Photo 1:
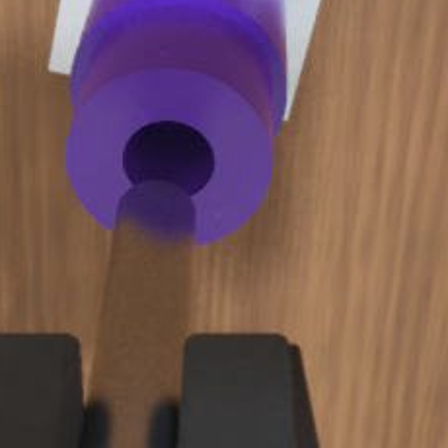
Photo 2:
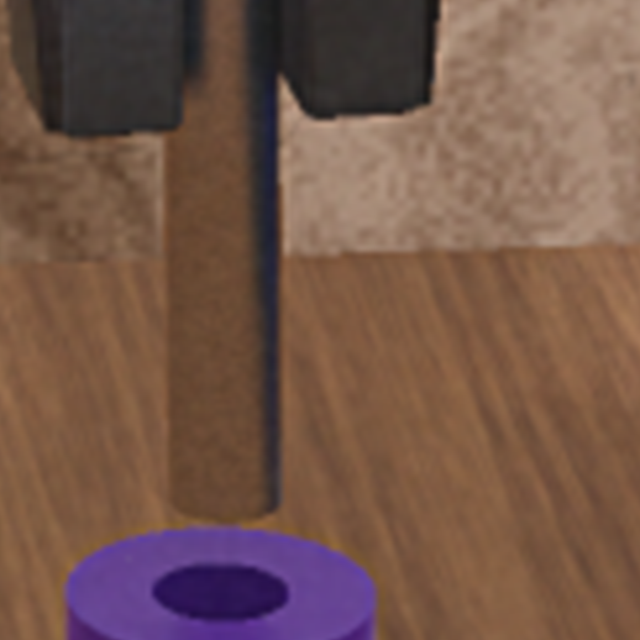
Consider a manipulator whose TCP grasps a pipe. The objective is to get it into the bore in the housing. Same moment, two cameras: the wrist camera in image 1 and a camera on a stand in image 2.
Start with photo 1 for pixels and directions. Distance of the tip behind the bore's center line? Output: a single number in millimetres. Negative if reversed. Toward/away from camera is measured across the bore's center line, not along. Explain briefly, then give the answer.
Photo 1: tip at (156,214), bore at (168,161)
Photo 2: tip at (225,497), bore at (220,592)
Let g be the gap along the axis, d the offset away from photo 1's camera, and s the offset to the right in photo 1
s ≈ -0.5 mm
In photo 1 it looks 6.4 mm out along the axis: 0.5 g + 0.86 d = 6.4
In photo 2 it looks 7.5 mm out along the axis: 0.91 g + 0.42 d - 0.03 s = 7.5
Solving: g = 6.5 mm, d = 3.6 mm
So: 3.6
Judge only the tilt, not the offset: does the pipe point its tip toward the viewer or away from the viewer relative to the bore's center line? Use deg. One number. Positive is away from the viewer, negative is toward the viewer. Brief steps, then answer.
Tip at (156,214)
30 mm back along its center line: (139,373)
If it were straight, that would be at (131,380)
The difference has a component of 7.3 px toward the viewer
At about 8.17 px/mm, that's 7.3 / 8.17 = 0.9 mm
Its rear end leans asin(0.9 / 30) = 2° that way, so its tip points away from the viewer
So: 2
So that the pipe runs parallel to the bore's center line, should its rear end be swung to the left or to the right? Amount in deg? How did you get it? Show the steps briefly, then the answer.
Tip at (156,214)
30 mm back along its center line: (139,373)
If it were straight, that would be at (131,380)
The difference has a component of 6.4 px to the right
At about 10.35 px/mm, that's 6.4 / 10.35 = 0.6 mm
Its rear end leans asin(0.6 / 30) = 1° that way, so its tip points to the left
So: 1° left
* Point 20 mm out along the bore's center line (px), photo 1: (155,254)
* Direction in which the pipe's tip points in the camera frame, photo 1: [0.00, -0.44, 0.90]
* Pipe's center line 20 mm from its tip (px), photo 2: (223,266)
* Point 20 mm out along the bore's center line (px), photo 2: (223,360)
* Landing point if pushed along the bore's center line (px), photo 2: (225,573)
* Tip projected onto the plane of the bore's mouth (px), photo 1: (160,185)
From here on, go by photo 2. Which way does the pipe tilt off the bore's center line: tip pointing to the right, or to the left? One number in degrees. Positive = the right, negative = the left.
1
